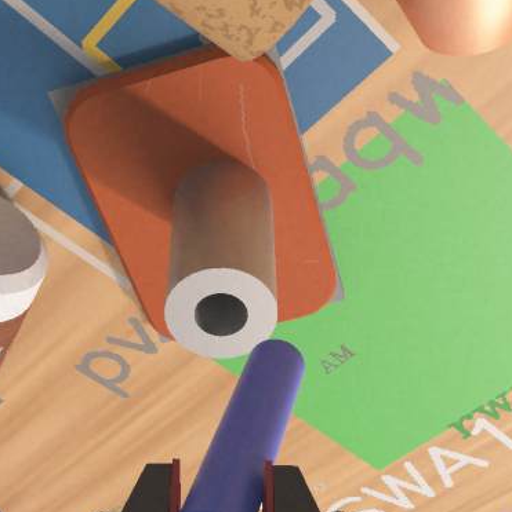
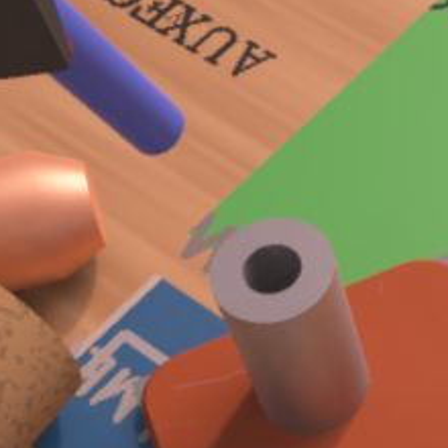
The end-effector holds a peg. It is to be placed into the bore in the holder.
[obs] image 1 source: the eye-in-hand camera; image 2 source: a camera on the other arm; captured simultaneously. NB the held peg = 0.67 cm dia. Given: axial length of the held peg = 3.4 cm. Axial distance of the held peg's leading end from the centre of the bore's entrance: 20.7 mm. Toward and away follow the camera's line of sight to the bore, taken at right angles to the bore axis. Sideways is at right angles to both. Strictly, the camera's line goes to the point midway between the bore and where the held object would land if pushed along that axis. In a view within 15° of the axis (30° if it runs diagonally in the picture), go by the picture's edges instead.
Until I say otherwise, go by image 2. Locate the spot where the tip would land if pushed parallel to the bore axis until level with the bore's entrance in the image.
(202, 235)
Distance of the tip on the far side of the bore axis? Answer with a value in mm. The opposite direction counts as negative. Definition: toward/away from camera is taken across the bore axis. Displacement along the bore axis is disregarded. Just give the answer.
9
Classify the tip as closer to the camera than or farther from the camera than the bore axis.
farther
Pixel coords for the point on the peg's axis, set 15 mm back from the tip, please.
(89, 67)
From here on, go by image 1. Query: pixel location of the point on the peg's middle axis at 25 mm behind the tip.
(230, 484)
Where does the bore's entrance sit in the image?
(221, 315)
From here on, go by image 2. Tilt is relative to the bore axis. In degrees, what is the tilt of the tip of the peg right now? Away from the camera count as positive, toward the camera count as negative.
+9°
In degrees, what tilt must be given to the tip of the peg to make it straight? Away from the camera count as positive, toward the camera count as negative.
-9°
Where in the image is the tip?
(157, 128)
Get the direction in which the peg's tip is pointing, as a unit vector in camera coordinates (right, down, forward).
[0.29, 0.29, 0.91]
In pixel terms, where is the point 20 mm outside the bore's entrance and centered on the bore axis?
(235, 167)
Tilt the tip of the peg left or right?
Left
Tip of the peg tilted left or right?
Right
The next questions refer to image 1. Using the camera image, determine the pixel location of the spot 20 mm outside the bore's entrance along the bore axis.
(219, 414)
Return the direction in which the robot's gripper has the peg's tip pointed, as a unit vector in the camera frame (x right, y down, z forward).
[0.21, -0.52, 0.83]
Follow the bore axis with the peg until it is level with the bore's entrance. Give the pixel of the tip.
(271, 262)
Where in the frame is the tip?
(276, 365)
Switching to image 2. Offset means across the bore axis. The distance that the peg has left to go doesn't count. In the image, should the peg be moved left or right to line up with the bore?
Right
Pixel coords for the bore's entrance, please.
(272, 269)
